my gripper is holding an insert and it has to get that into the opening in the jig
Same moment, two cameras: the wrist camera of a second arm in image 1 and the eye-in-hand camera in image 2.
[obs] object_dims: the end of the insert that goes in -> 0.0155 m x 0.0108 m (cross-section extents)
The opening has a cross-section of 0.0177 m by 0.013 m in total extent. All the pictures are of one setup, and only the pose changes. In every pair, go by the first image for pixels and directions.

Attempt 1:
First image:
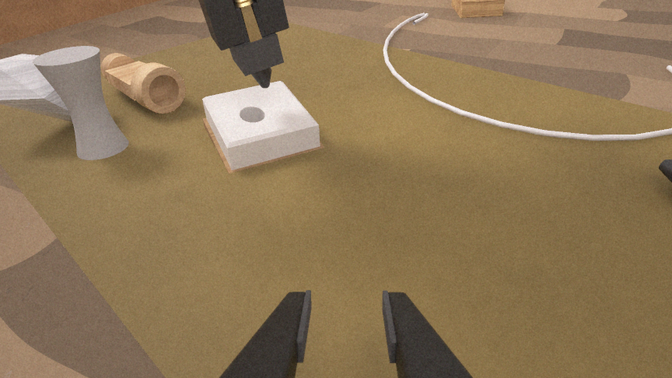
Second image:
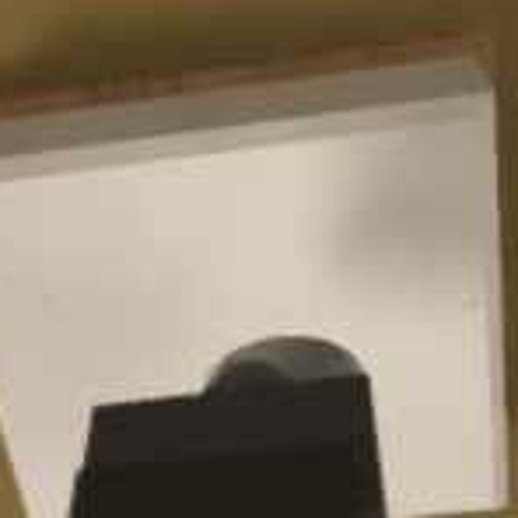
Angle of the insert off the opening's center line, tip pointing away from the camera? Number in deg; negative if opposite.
2
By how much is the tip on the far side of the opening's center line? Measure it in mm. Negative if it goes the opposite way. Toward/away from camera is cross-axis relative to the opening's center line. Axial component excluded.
4.4
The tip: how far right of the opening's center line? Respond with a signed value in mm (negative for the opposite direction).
8.9
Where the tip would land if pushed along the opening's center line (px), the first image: [268, 108]
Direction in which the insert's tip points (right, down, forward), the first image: [0.13, 0.72, 0.68]

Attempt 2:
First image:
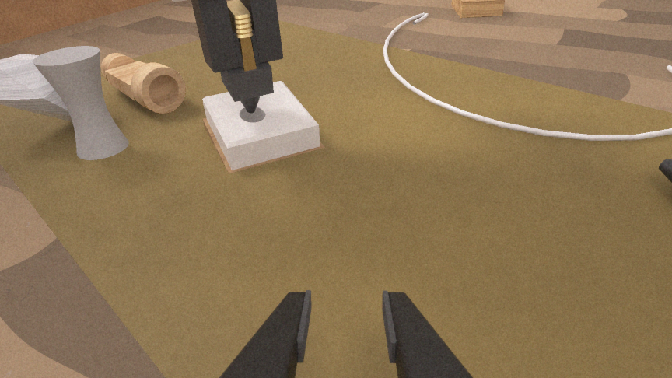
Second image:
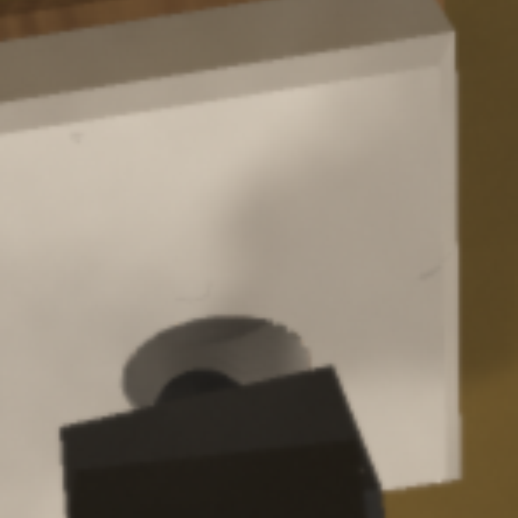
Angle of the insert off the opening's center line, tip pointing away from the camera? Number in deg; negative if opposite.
5
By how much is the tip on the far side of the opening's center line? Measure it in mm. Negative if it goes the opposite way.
2.1
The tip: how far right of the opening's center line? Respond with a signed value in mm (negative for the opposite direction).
-0.6
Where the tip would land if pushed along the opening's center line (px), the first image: [250, 112]
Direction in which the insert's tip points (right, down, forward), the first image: [-0.03, 0.72, 0.70]
